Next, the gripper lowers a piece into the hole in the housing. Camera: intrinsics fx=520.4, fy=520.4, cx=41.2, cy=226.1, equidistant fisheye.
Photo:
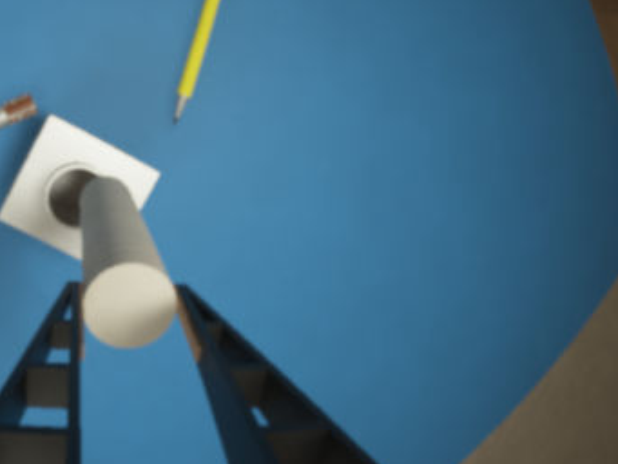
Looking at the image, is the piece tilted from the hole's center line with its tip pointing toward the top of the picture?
Yes

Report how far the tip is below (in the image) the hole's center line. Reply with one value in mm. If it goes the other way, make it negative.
0.1

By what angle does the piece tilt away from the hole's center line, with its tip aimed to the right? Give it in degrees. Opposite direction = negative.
3

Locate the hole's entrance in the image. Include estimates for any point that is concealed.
(78, 198)

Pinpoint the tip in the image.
(106, 201)

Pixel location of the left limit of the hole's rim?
(47, 198)

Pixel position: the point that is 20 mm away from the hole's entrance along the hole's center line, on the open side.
(81, 206)

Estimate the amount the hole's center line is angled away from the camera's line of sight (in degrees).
11 degrees

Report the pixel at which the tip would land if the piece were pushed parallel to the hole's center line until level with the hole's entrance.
(104, 198)
